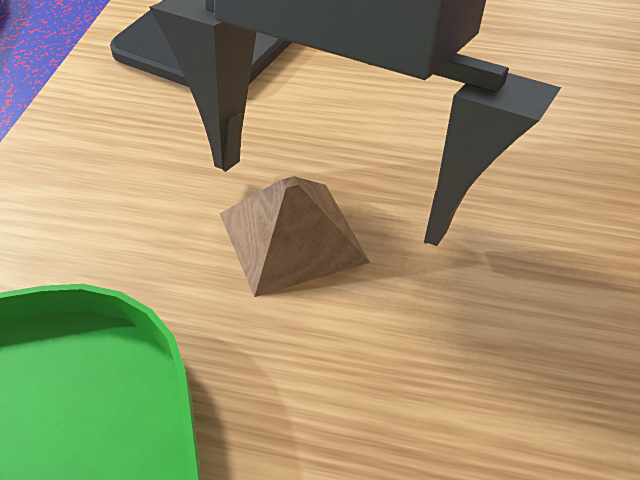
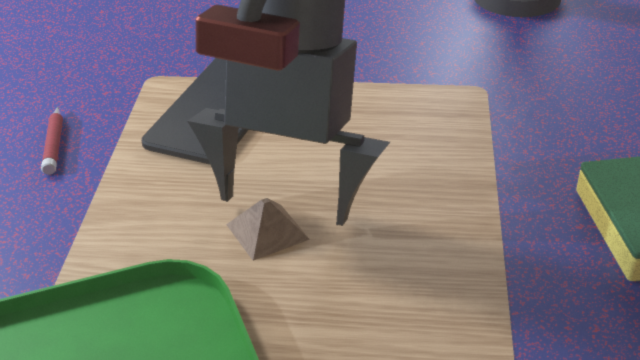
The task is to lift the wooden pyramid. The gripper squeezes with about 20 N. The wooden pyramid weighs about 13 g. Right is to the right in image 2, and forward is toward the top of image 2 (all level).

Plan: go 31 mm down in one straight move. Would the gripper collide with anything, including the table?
Yes.
